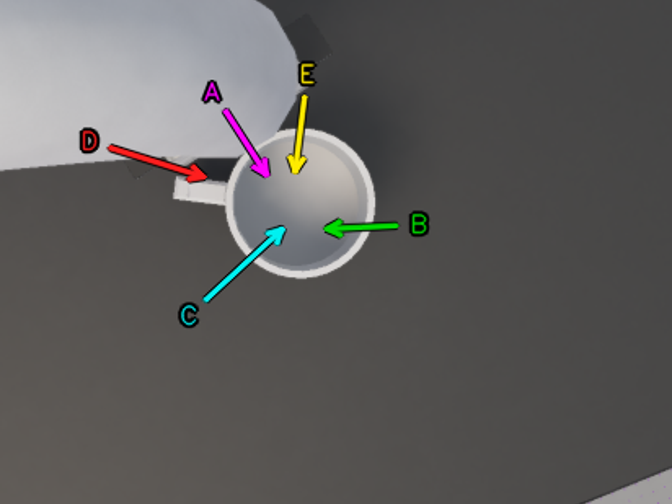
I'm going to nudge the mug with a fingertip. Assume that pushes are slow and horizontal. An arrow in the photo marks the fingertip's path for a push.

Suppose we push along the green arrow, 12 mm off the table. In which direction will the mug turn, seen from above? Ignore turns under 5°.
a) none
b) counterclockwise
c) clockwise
c
